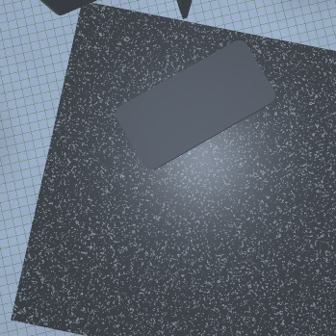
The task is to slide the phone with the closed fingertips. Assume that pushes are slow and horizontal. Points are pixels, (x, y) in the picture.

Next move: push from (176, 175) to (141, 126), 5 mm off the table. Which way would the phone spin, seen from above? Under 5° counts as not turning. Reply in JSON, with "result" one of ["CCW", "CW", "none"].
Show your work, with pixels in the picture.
In the picture, it goes mostly up.
The center of mass is at (195, 105).
The push's line passes left of the center of mass.
Pushing up, left of the center of mass, turns it clockwise.
Answer: {"result": "CW"}
